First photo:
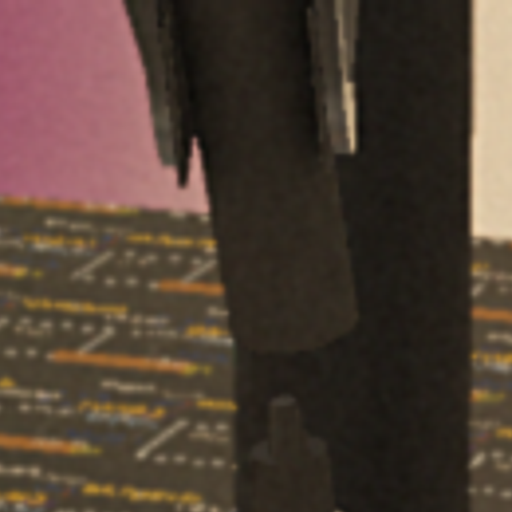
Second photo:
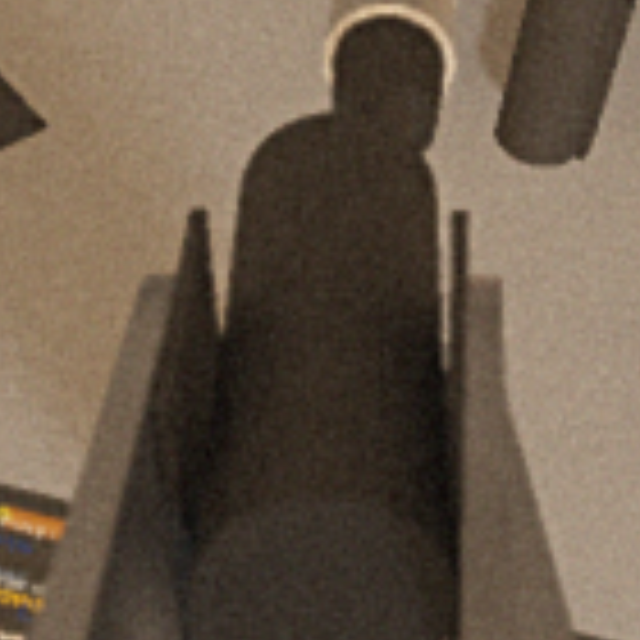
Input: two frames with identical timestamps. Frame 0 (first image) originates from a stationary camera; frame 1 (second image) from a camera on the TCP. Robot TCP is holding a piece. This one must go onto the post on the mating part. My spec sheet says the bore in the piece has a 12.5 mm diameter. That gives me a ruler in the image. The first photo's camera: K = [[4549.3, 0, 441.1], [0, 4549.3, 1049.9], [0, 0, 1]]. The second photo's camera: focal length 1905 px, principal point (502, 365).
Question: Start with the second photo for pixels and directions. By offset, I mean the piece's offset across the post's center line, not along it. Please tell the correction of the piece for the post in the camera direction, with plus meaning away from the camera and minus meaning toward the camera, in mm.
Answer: +4 mm
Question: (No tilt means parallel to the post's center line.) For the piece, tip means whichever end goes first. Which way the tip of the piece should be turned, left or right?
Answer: It should be turned to the right.
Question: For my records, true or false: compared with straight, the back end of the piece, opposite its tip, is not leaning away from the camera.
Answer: True
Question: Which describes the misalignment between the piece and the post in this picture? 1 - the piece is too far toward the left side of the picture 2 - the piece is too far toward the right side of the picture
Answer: 1
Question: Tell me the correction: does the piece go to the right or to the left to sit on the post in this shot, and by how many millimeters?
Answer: To the right, 3 millimeters
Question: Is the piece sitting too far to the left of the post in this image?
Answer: Yes
